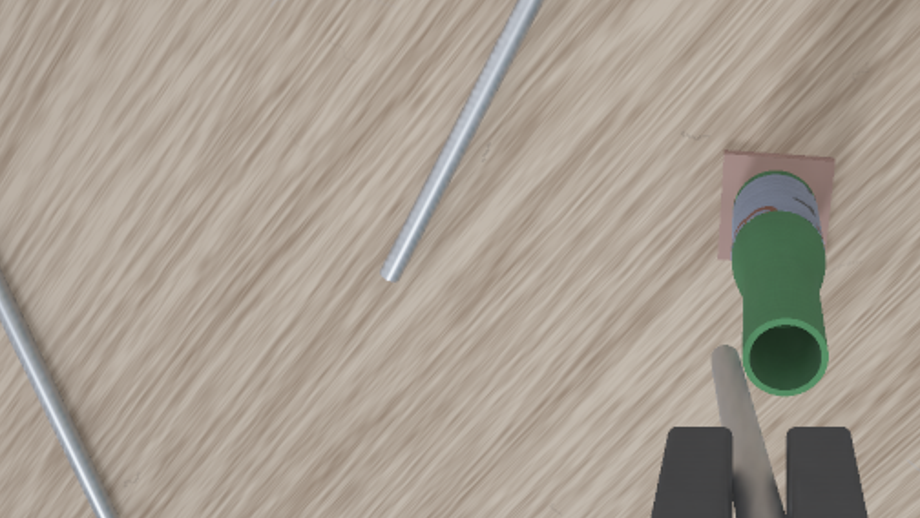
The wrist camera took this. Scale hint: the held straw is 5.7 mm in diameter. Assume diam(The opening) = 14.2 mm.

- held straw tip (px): (725, 359)
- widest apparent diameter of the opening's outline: 73 px
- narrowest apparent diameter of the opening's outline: 65 px
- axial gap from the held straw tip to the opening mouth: 0.8 mm
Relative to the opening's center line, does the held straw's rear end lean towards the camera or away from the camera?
towards
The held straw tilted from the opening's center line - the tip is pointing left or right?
left
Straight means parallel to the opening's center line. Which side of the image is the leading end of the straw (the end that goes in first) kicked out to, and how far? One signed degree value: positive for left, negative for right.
4°
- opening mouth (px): (785, 358)
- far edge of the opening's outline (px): (785, 390)
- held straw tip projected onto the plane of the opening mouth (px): (725, 357)
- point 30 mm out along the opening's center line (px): (790, 433)
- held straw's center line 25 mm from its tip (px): (731, 387)
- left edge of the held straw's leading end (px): (710, 359)
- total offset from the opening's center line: 11.8 mm
